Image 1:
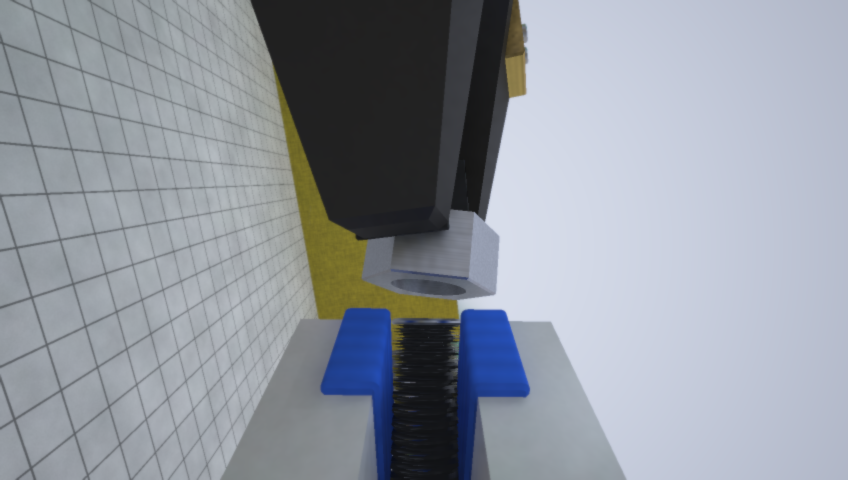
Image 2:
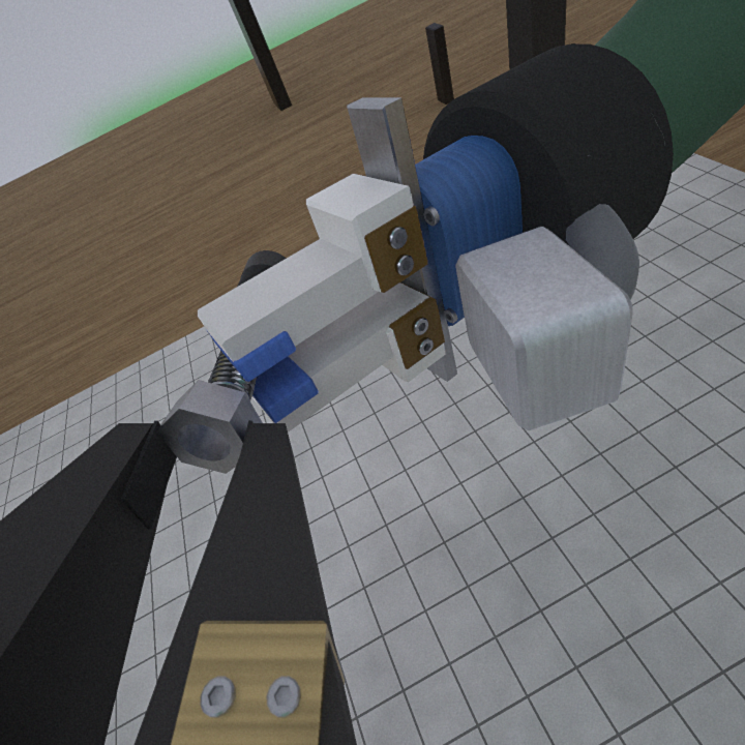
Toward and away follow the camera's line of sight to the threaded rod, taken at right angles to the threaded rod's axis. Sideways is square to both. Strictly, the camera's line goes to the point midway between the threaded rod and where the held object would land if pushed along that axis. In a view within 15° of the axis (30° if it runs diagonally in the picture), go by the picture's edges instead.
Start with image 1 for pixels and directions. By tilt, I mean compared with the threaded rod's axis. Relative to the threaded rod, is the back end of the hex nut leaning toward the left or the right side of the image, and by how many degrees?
Toward the right side, 6 degrees

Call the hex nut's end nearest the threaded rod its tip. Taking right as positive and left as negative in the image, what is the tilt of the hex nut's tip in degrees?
-6°

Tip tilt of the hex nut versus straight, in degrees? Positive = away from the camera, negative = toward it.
-5°

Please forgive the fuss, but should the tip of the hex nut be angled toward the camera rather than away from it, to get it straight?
No
